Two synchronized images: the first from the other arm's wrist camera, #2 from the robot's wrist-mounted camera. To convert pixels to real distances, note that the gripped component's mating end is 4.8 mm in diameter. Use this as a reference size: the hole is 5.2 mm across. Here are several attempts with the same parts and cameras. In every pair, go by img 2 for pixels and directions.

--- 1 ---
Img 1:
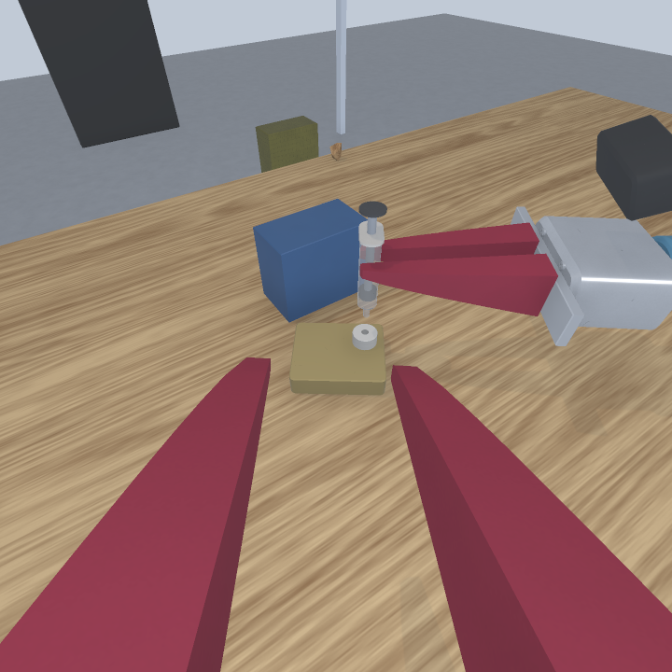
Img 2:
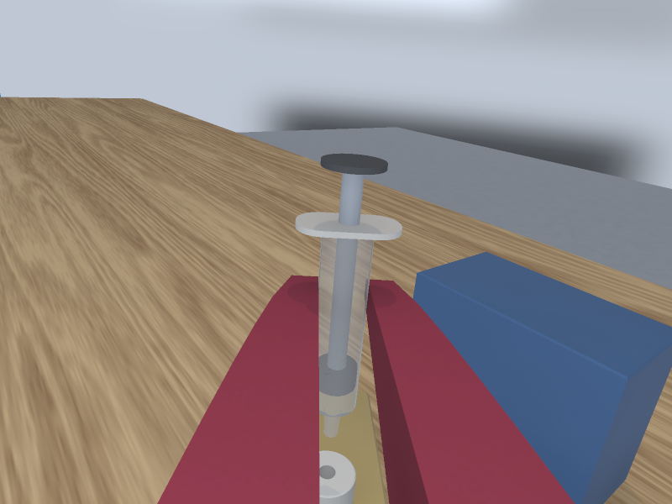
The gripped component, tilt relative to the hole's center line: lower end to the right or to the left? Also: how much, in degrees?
0°
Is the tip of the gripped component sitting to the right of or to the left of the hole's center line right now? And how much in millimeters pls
0.0 mm
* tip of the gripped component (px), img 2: (330, 432)
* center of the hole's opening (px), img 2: (327, 472)

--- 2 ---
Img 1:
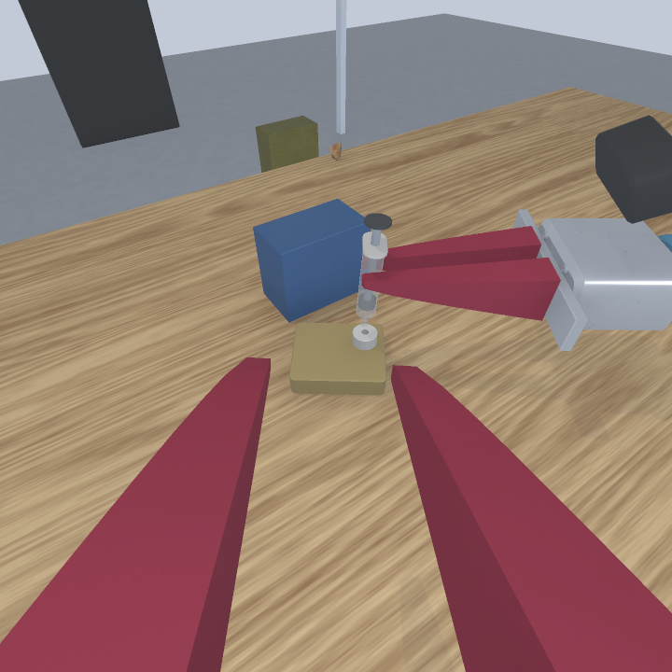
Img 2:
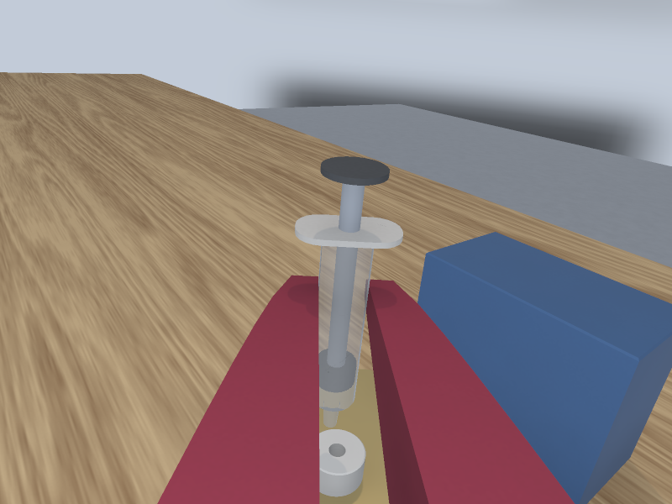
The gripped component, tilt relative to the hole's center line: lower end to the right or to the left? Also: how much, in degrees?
0°
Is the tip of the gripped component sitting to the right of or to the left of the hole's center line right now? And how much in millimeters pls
3.0 mm left
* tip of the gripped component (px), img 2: (330, 422)
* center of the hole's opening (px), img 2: (337, 450)

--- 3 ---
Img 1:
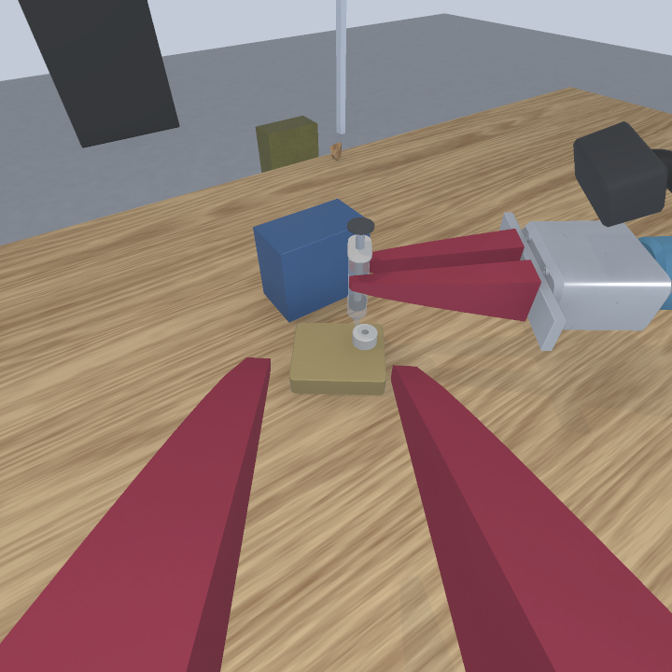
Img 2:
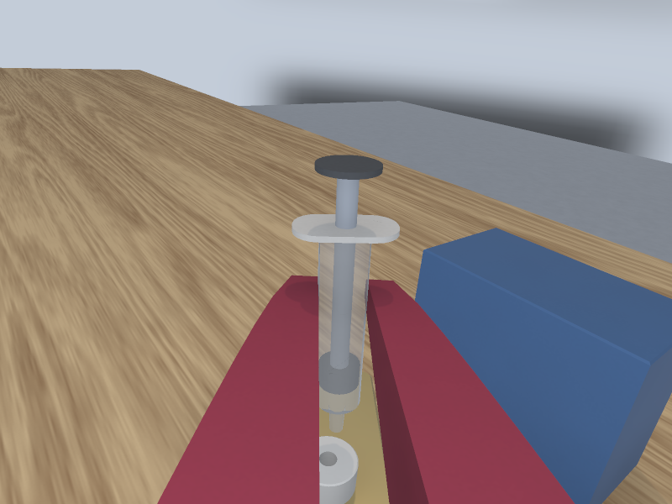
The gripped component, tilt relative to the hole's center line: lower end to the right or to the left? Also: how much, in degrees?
2° right
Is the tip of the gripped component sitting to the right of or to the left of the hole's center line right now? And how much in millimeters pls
1.5 mm right
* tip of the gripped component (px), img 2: (336, 427)
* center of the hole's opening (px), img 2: (328, 458)

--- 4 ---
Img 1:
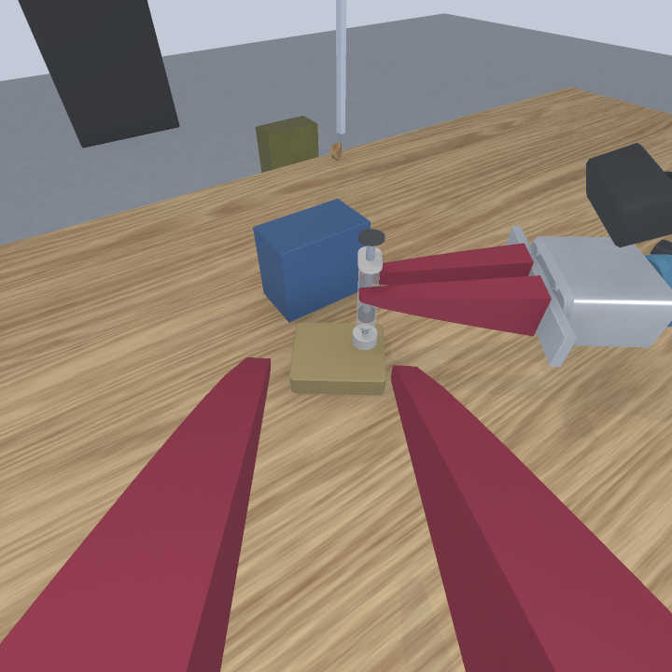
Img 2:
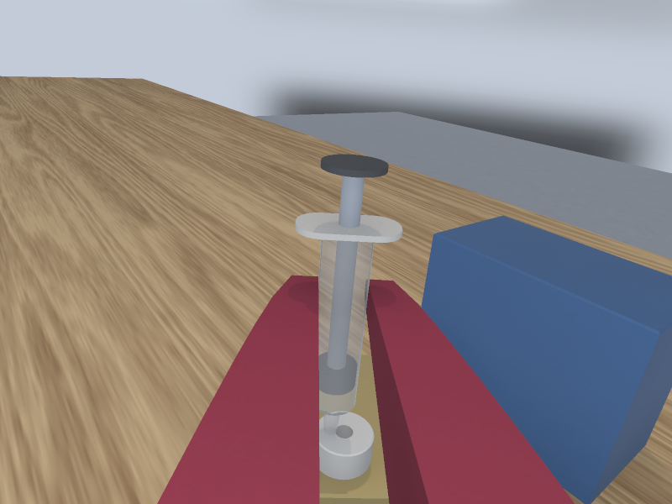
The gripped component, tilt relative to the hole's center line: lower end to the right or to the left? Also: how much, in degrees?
0°
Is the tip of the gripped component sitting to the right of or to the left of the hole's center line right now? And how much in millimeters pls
4.2 mm left
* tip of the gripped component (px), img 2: (330, 429)
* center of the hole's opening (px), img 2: (344, 431)
